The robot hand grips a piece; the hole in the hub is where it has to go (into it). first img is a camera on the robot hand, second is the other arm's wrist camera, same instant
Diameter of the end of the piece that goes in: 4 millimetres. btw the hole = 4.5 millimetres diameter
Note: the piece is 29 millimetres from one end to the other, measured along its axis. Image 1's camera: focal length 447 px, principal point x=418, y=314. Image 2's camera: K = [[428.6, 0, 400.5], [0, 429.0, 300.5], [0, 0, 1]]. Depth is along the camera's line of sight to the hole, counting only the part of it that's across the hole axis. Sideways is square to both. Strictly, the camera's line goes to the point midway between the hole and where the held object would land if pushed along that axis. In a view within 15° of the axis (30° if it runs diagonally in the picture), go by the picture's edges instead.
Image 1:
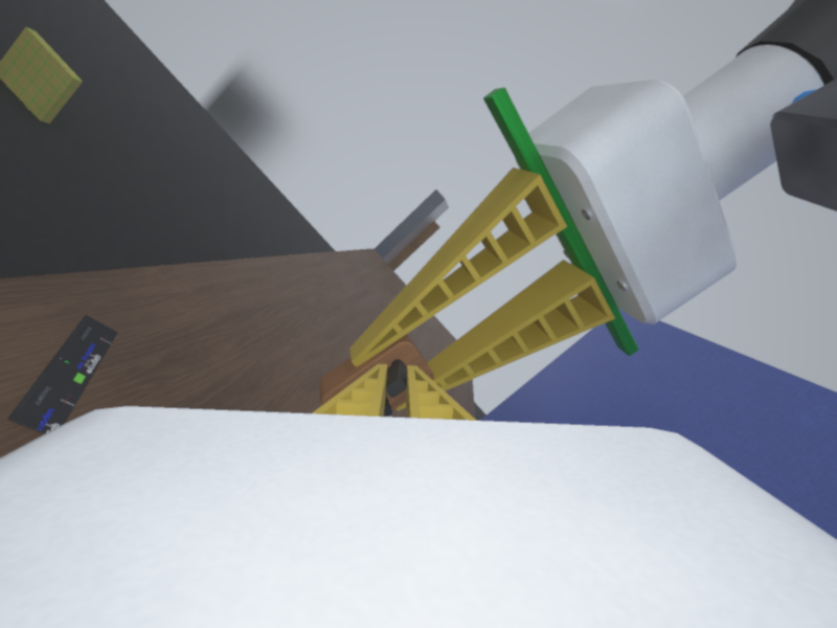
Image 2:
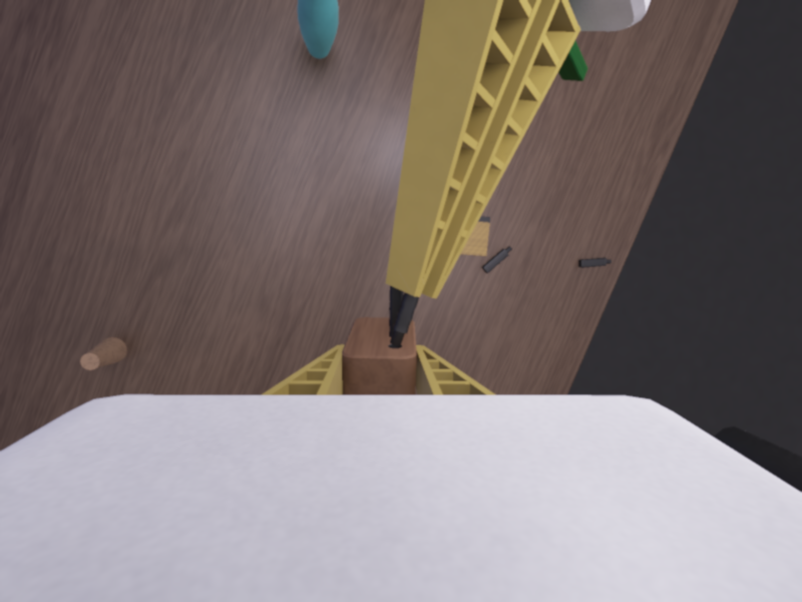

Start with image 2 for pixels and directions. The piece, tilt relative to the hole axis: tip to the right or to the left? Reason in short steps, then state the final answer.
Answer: Tip at x=395, y=344
10 mm back along its center line: x=404, y=317
If it were straight, that would be at x=395, y=316
The difference has a component of 8.8 px to the right
At about 2.96 px/mm, that's 8.8 / 2.96 = 3.0 mm
Its rear end leans asin(3.0 / 10) = 17° that way, so its tip points to the left
So: left
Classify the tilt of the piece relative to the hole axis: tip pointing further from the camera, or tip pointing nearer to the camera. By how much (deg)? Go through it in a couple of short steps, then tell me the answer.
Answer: If it were straight, the piece would be seen about 70° from end-on
It's seen about 74° from end-on
Its rear end leans 74 - 70 = 4° further from the camera, so its tip points nearer to the camera
So: 4° nearer
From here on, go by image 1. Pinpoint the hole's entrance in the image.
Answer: x=396, y=364
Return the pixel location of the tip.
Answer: x=397, y=365
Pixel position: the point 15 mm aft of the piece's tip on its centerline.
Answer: x=396, y=376
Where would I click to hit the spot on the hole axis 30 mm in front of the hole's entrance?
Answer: x=415, y=403
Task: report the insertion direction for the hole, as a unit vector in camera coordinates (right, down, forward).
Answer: [-0.25, -0.35, 0.90]
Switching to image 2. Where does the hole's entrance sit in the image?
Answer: x=395, y=346
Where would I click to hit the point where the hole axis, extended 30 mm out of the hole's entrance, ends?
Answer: x=396, y=259
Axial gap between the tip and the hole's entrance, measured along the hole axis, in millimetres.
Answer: 0.7 mm
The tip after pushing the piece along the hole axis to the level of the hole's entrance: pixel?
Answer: x=395, y=346
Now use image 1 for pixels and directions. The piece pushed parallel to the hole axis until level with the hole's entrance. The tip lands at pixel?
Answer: x=396, y=364
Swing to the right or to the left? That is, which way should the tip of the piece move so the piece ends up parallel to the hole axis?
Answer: left
